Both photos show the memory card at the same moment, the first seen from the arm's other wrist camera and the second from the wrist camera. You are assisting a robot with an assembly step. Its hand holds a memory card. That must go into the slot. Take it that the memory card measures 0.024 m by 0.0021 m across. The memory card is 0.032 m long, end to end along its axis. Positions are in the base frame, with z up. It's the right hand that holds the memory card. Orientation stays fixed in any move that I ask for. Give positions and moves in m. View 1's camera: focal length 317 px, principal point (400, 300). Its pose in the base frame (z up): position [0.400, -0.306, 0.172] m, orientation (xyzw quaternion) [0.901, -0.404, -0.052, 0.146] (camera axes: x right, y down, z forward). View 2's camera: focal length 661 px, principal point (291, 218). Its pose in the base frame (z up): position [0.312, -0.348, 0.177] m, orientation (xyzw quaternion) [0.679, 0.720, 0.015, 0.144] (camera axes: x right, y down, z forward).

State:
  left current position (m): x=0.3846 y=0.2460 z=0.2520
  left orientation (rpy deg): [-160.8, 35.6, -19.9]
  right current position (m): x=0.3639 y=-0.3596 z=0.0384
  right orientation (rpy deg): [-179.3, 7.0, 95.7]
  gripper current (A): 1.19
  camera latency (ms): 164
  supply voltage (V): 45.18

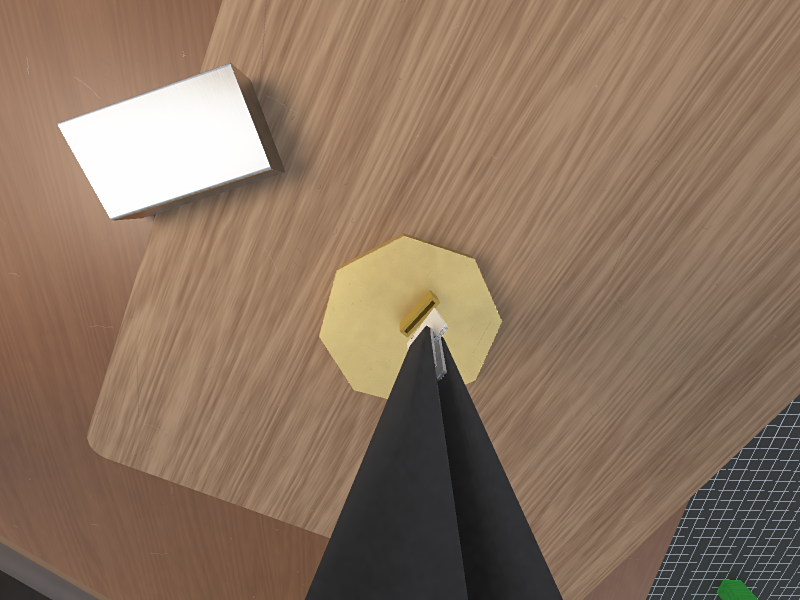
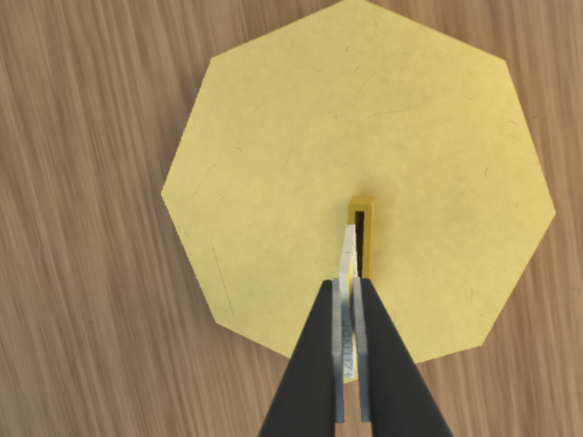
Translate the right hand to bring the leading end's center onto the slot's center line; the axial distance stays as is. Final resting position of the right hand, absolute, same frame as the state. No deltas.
x=0.3640 y=-0.3596 z=0.0384
